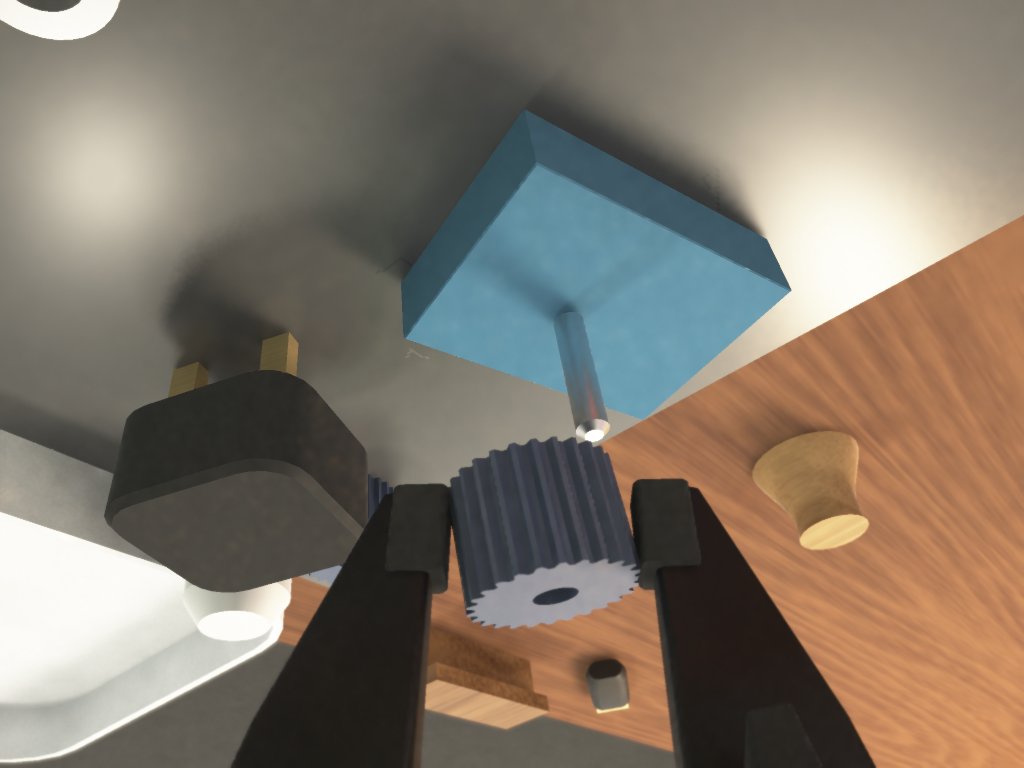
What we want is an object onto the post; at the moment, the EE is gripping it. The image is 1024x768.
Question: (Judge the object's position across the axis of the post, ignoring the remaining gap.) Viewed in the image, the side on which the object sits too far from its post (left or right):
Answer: Left

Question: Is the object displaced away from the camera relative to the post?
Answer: No

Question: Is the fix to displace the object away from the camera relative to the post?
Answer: Yes

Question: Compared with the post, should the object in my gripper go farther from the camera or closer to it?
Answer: It should go farther from the camera.

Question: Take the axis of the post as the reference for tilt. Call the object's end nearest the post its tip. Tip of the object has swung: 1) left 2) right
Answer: 1

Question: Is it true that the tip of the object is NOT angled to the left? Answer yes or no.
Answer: no

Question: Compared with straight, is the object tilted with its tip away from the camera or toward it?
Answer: It's tilted with its tip toward the camera.

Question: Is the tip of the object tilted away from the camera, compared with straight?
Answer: No
